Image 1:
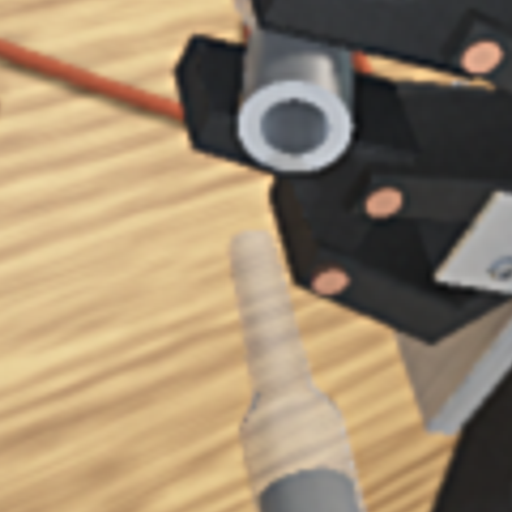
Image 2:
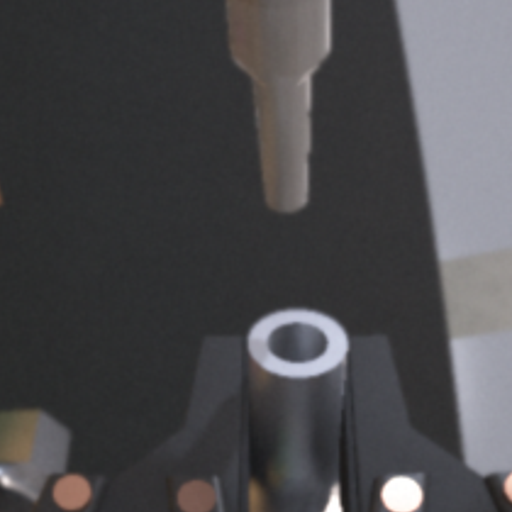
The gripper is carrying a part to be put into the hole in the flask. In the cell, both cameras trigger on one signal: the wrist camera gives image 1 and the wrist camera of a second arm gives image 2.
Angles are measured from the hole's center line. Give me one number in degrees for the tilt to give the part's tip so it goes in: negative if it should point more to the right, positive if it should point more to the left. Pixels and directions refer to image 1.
-13°
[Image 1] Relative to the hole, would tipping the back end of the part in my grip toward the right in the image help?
No
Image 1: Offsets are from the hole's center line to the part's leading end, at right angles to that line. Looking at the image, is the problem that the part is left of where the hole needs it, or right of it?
It's left of it.
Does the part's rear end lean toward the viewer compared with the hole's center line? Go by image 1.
No
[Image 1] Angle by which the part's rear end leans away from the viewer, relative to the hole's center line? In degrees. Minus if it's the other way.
8
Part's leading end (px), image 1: (251, 245)
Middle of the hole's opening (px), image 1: (294, 127)
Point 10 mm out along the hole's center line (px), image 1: (291, 184)
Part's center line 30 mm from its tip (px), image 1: (307, 503)
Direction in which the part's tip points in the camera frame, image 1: [-0.22, -0.78, 0.59]
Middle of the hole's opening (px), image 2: (297, 342)
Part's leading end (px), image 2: (286, 197)
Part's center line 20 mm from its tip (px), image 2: (280, 59)
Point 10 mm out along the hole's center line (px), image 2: (299, 279)
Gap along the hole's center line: 20 mm
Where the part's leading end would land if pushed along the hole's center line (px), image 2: (284, 325)
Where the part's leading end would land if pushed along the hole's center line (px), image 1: (261, 127)
